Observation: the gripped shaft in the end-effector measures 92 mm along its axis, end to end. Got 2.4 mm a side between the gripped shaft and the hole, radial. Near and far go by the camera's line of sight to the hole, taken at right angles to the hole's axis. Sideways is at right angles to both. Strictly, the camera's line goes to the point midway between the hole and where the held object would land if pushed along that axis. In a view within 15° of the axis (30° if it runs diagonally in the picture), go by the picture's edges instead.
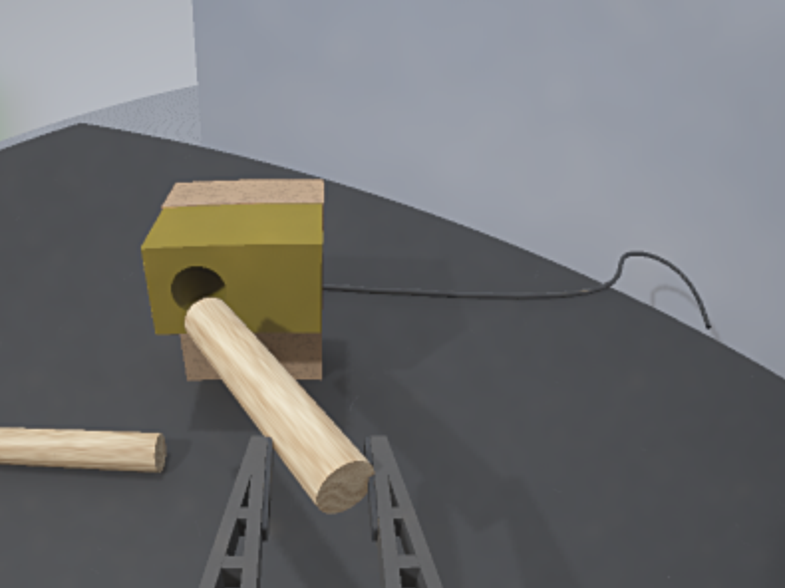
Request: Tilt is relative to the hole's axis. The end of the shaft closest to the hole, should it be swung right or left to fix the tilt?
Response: It should be swung right.
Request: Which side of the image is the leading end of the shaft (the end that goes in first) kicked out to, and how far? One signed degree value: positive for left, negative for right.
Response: 26.9°
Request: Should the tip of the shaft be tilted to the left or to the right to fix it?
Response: The tip should be tilted to the right.
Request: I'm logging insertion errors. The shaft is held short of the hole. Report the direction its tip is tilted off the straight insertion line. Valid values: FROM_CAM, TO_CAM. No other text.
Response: FROM_CAM
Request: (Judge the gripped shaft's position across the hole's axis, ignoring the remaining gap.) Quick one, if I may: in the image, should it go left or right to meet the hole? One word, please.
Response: left
